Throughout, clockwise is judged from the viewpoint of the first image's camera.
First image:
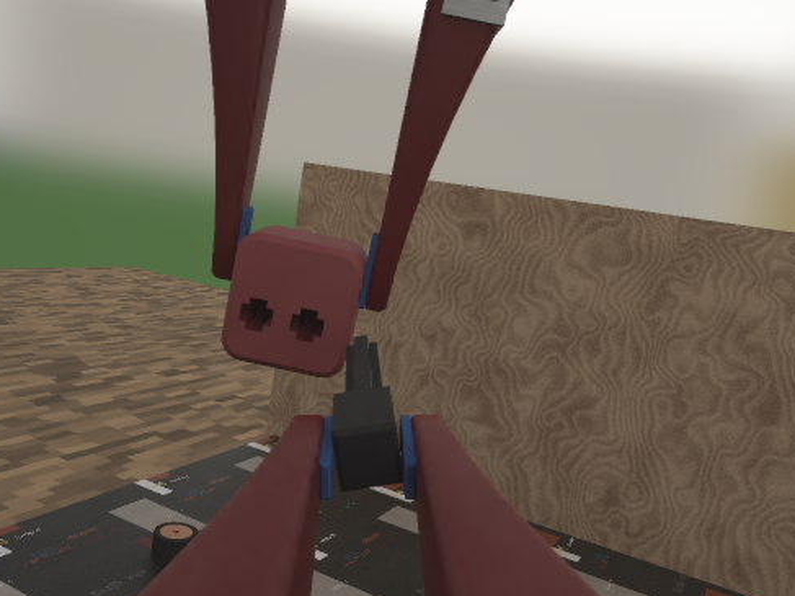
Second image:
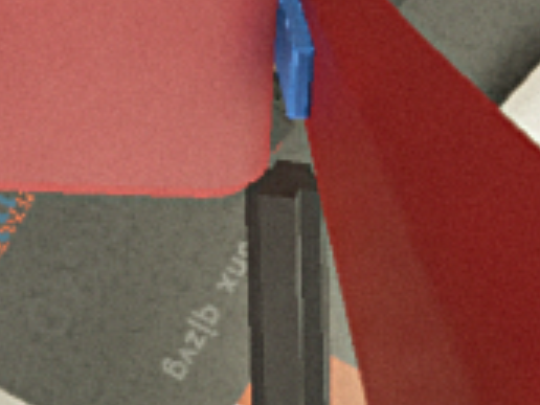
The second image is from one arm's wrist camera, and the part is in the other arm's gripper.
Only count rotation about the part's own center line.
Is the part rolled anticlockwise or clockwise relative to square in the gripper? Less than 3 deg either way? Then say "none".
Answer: anticlockwise
